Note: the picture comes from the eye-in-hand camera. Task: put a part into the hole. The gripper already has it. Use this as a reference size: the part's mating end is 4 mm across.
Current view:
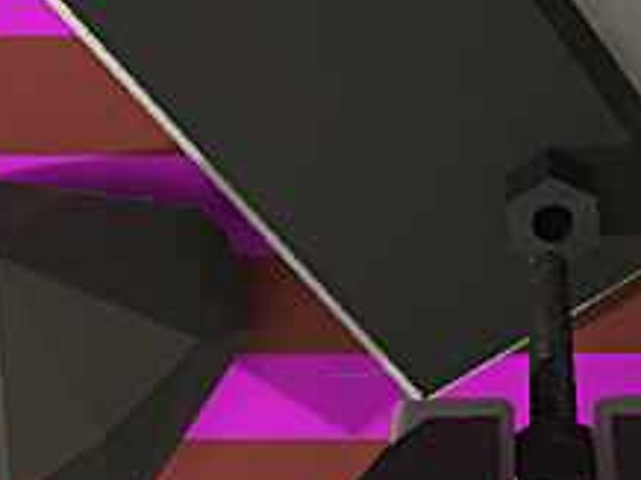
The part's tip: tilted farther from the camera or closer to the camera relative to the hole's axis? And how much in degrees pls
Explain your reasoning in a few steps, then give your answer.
Tip at x=548, y=266
30 mm back along its center line: x=555, y=465
If it were straight, that would be at x=554, y=456
The difference has a component of 9.2 px farther from the camera
At about 10.17 px/mm, that's 9.2 / 10.17 = 0.9 mm
Its tail end leans asin(0.9 / 30) = 2° that way, so its tip points closer to the camera
Answer: 2 degrees closer
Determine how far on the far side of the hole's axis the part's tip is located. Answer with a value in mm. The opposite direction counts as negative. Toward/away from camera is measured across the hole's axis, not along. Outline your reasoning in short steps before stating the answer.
Tip at x=548, y=266, hole at x=553, y=224
Gap along the axis ≈ 12.3 mm
Pushed straight in, it lands at x=546, y=209
Its miss has a component of 15.3 px closer to the camera
Scale that way ≈ 8.48 px/mm
Offset = 15.3 / 8.48 = 1.8 mm
Answer: -1.8
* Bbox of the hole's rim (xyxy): [531, 204, 575, 243]
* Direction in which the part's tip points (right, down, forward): [-0.01, -0.56, 0.83]
